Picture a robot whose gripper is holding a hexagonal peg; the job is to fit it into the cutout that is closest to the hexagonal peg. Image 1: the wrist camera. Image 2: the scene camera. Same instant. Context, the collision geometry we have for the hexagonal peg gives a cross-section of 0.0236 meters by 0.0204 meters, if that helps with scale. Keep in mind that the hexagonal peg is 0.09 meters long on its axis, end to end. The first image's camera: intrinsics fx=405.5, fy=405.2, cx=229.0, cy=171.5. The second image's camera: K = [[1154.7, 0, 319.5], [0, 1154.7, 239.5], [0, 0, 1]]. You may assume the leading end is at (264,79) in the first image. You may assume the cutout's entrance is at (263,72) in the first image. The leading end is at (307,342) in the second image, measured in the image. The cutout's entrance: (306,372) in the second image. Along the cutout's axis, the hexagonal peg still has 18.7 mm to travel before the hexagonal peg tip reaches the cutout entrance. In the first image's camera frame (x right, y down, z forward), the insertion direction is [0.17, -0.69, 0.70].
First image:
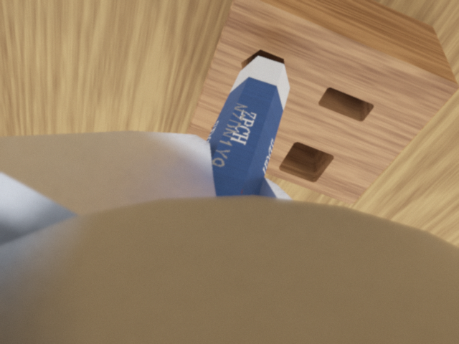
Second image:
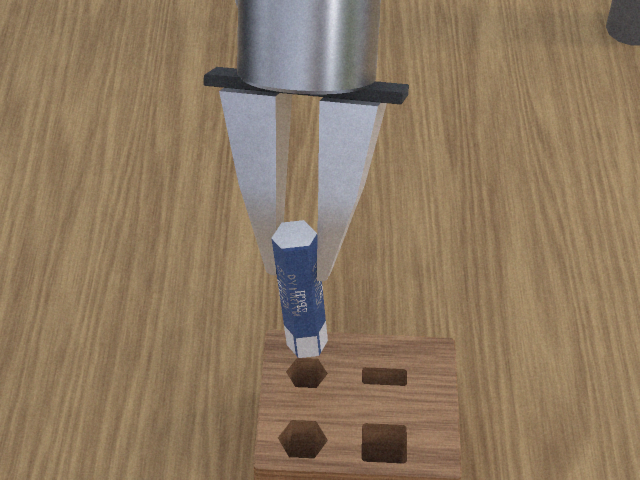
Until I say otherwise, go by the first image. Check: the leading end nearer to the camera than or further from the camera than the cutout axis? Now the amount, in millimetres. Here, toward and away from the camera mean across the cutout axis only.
7 mm nearer
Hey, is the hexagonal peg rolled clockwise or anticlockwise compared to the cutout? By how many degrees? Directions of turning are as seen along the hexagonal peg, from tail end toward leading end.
7 deg anticlockwise
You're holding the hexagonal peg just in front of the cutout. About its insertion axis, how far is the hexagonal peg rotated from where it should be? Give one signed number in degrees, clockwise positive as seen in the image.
-7°
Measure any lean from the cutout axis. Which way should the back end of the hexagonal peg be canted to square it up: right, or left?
It should be canted right.
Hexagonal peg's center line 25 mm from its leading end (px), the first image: (253,110)
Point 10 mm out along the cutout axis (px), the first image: (261,82)
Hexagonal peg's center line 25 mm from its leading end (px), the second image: (303,315)
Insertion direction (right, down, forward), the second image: [-0.03, 0.68, 0.74]
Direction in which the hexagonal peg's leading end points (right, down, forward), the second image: [0.07, 0.67, 0.74]
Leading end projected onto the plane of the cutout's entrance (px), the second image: (306,362)
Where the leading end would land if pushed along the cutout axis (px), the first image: (268,59)
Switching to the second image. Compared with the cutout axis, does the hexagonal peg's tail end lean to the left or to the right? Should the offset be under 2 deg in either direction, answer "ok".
Left
